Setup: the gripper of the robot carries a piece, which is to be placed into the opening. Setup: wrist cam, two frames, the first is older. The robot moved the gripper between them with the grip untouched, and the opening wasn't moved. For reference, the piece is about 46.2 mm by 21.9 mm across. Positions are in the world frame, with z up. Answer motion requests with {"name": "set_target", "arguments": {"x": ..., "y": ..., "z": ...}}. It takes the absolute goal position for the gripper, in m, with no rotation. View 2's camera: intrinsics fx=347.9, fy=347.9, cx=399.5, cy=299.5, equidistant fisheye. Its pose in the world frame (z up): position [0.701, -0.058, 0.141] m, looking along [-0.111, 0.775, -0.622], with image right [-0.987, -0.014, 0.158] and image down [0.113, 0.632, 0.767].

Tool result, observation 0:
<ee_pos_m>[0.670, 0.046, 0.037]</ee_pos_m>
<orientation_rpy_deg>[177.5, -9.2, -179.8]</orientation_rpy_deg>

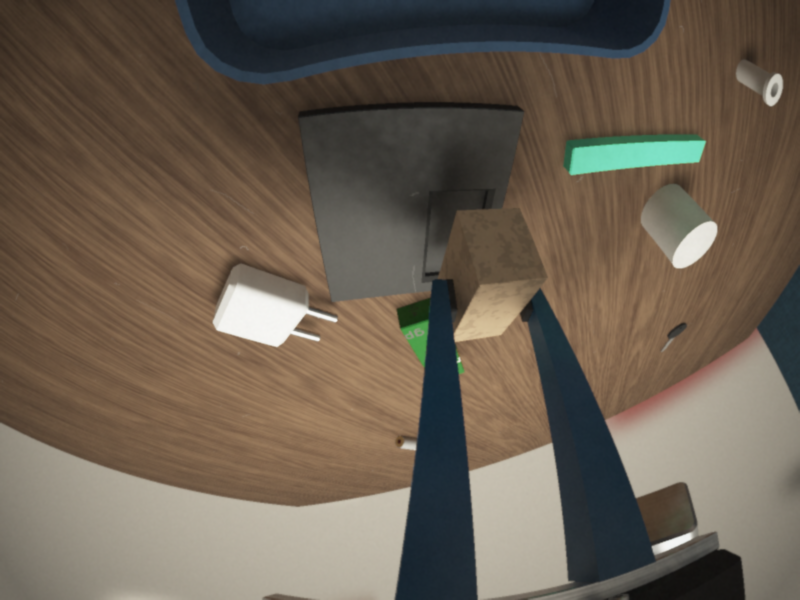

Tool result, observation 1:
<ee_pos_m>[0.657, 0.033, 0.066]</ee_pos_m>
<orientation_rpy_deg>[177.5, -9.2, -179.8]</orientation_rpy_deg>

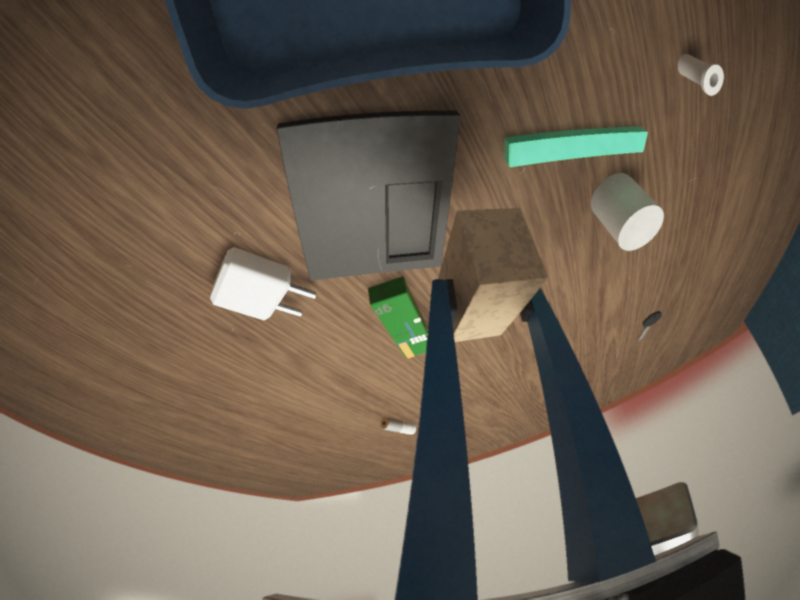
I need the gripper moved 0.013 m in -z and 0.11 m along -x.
{"name": "set_target", "arguments": {"x": 0.547, "y": 0.033, "z": 0.053}}

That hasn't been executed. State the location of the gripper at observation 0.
[0.670, 0.046, 0.037]
